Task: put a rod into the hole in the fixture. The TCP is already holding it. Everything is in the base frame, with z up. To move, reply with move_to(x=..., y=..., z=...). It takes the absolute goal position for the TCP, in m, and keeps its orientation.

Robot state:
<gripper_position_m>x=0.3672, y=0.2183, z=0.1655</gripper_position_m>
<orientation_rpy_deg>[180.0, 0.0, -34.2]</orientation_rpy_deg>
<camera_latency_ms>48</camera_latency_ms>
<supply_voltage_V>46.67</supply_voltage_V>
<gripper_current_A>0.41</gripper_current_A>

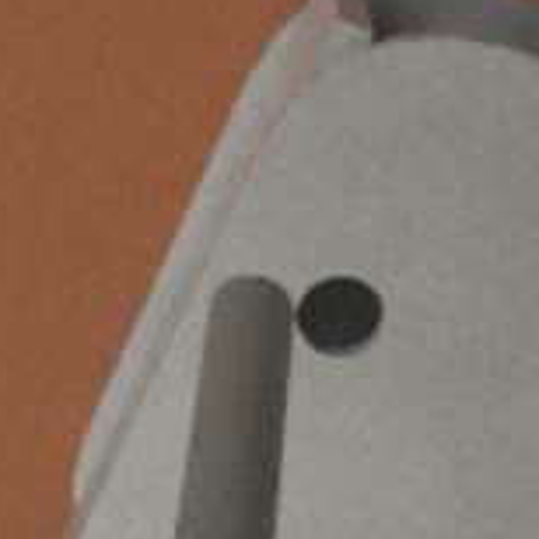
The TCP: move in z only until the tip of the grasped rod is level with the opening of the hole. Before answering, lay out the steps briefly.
Now at x=0.3672, y=0.2183, z=0.1655
Move by x=0.0000, y=0.0000, z=-0.0193
x: 0.3672 + 0.0000 = 0.3672
y: 0.2183 + 0.0000 = 0.2183
z: 0.1655 - 0.0193 = 0.1462
=> move_to(x=0.3672, y=0.2183, z=0.1462)
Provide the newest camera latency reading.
48 ms
